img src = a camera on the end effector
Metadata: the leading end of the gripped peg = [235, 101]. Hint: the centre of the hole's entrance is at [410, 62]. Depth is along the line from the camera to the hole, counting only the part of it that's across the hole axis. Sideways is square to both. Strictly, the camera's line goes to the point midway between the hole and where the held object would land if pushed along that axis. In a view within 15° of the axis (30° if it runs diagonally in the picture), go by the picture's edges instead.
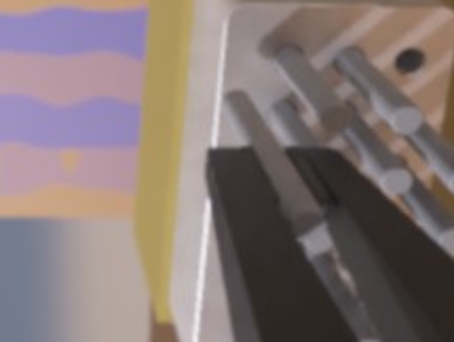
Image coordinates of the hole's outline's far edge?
[418, 71]
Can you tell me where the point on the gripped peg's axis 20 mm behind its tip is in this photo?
[267, 155]
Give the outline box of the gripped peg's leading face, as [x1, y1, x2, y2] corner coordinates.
[221, 88, 250, 114]
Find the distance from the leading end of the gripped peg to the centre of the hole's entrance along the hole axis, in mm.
7.4
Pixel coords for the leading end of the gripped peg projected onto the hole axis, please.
[428, 77]
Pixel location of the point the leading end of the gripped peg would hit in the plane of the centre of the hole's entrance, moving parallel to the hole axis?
[225, 85]
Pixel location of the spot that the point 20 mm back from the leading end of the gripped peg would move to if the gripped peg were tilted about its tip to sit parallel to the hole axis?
[268, 155]
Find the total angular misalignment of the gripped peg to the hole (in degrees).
0
